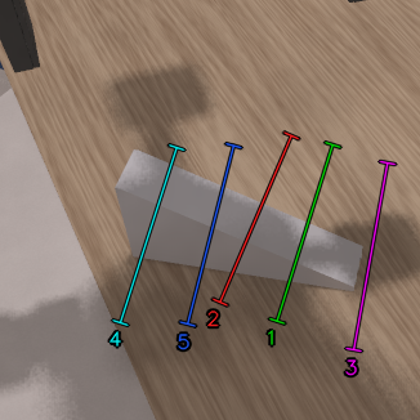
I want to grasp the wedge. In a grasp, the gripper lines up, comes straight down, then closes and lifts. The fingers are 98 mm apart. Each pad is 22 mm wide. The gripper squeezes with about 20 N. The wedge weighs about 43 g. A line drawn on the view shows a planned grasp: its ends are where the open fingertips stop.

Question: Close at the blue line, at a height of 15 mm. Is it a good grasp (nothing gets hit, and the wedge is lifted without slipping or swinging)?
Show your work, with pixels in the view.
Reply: Open fingertips: [187, 323] and [233, 145]
Way in: clear.
The fingers overlap it by 19 mm from their tips.
Width at the pads: 23 mm
Once gripped, the pads press on it head-on.
Weight: about 43 g
Center of mass: [213, 226], 1 mm horizontally from the middle of where it's gripped
The pads can hold that.
Answer: Yes.
